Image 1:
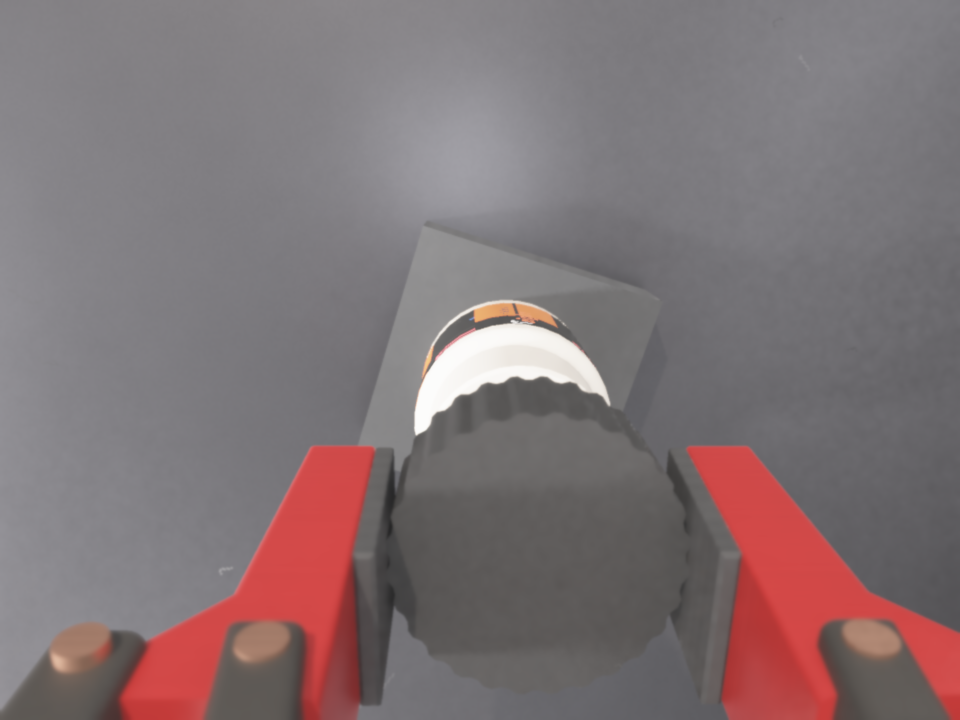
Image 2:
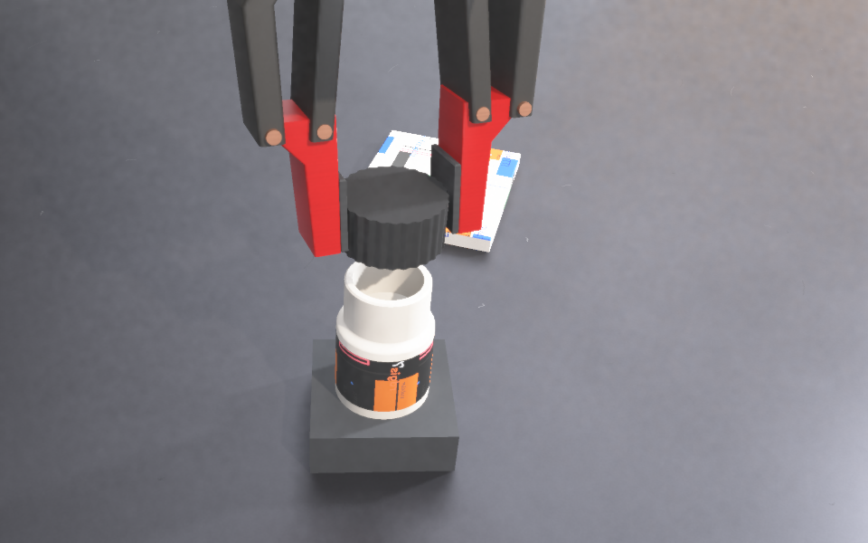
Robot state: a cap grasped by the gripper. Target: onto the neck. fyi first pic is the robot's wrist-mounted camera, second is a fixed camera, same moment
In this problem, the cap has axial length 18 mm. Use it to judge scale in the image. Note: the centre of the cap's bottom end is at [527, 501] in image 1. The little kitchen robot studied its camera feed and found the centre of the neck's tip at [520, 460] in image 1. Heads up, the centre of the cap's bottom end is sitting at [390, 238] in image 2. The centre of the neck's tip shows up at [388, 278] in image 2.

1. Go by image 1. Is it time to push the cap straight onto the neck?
Yes. It's lined up and straight, so guide it straight on.
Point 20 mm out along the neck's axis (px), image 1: [529, 510]
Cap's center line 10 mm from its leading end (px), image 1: [533, 531]
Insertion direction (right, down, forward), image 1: [-0.02, -0.23, 0.97]
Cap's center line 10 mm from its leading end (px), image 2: [392, 213]
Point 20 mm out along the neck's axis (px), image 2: [391, 230]
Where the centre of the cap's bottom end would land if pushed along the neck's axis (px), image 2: [388, 278]
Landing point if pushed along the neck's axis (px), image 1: [520, 461]
